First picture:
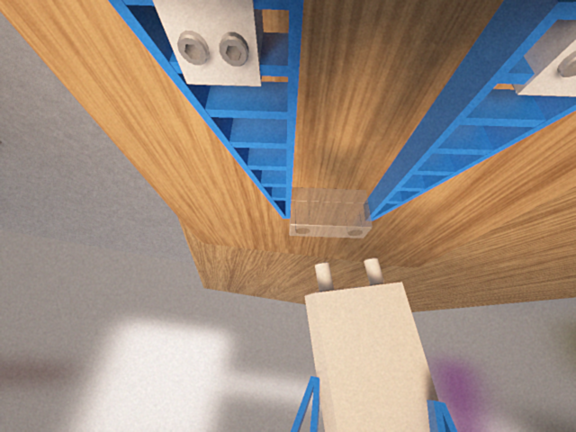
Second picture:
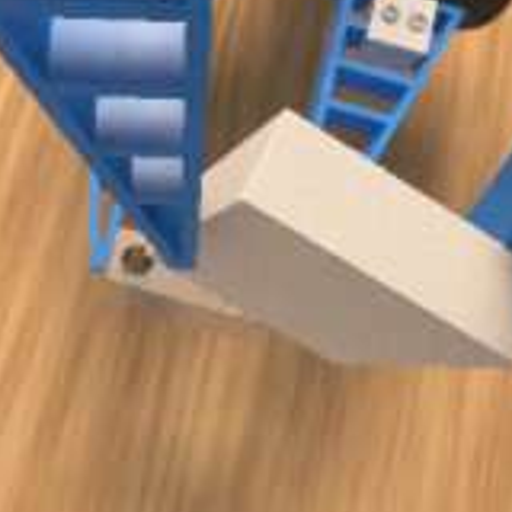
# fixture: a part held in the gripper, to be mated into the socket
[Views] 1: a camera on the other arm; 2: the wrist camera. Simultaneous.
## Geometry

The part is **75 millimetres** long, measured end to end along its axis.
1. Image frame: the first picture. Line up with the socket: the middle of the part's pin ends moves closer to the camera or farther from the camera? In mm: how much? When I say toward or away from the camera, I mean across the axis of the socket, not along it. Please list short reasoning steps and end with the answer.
The first picture: tip at x=346, y=261, socket at x=329, y=232
The second picture: tip at x=237, y=285, socket at x=193, y=276
Let g be the gap along the axis, d the offset away from the first picture's camera, and s the offset to the right in the first picture
s ≈ 7.9 mm
In the first picture it looks 15.6 mm out along the axis: 0.91 g + 0.42 d - 0.01 s = 15.6
In the second picture it looks 3.1 mm out along the axis: 0.28 g - 0.84 d + 0.46 s = 3.1
Solving: g = 14.7 mm, d = 5.5 mm
Answer: 5.5 mm closer
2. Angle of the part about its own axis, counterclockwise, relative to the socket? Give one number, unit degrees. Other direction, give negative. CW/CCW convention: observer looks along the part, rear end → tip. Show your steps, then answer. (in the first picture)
Across its tip, its midline runs from x=315, y=264 to x=376, y=258
Matched to the socket, that would run from x=313, y=265 to x=379, y=257
So it's rolled about 11° clockwise
Answer: -11
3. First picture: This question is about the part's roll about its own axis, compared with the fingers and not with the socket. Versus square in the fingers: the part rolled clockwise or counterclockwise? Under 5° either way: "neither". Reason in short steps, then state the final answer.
Across its tip, its midline runs from x=315, y=264 to x=376, y=258
Square in the fingers, that would run from x=313, y=266 to x=381, y=255
So it's rolled about 26° clockwise
Answer: clockwise
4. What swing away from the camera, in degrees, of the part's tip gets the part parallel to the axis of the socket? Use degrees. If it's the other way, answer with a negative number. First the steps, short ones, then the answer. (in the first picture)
If it were straight, the part would be seen about 72° from end-on
It's seen about 81° from end-on
Its rear end leans 81 - 72 = 9° farther from the camera, so its tip points closer to the camera
Answer: 9
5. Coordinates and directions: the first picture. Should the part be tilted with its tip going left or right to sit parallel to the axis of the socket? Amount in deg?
7° right
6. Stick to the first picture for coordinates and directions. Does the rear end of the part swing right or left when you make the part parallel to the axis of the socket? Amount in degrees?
7° left
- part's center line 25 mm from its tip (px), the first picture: x=358, y=312
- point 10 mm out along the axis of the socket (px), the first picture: x=330, y=249
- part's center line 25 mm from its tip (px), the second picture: x=276, y=275
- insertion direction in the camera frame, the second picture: [-0.14, 0.27, 0.95]
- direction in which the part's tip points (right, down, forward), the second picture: [-0.25, 0.12, 0.96]
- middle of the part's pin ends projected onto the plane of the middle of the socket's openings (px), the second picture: x=225, y=299
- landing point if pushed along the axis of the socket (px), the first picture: x=344, y=235
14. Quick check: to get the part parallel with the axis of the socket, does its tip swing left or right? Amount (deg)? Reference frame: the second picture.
7° right
